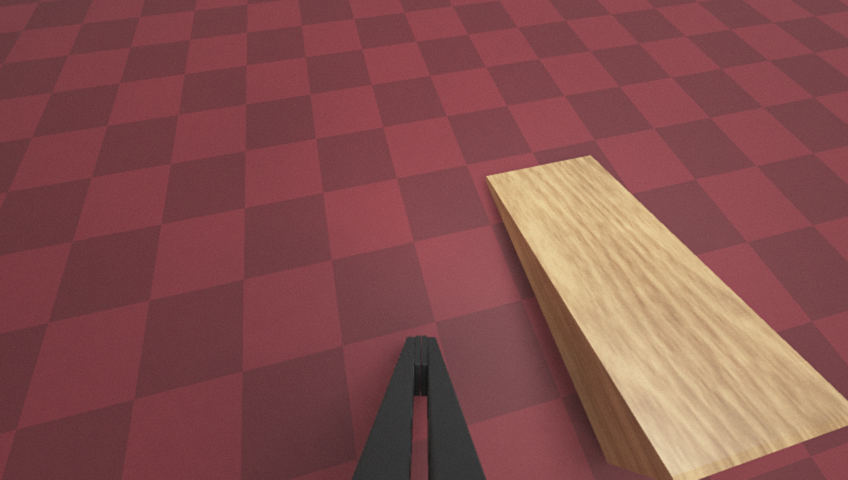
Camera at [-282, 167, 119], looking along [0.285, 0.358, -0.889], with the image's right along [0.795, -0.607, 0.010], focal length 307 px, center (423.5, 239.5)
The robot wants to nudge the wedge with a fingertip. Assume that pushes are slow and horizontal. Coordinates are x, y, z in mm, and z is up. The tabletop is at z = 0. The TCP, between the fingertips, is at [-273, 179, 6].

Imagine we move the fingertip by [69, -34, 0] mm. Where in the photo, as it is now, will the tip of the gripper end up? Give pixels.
[621, 309]

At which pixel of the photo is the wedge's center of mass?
[631, 306]

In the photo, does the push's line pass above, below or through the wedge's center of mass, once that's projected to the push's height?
Through it

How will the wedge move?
It slides along with almost no turn.
